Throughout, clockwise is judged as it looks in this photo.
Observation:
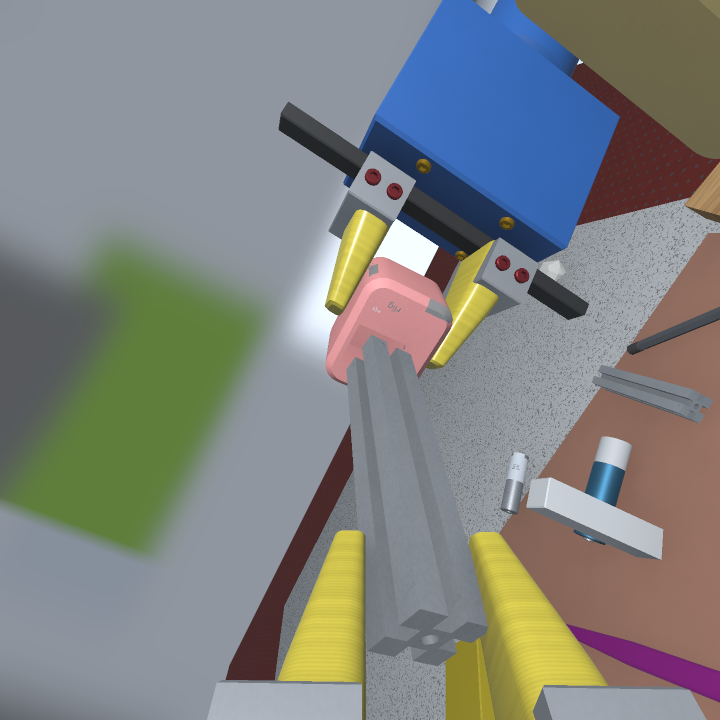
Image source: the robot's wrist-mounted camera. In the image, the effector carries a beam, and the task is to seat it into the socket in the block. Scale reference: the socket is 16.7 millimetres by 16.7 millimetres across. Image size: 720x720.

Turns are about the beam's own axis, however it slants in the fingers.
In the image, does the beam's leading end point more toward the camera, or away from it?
Away
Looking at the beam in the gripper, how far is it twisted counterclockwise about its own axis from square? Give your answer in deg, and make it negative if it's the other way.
-31.9
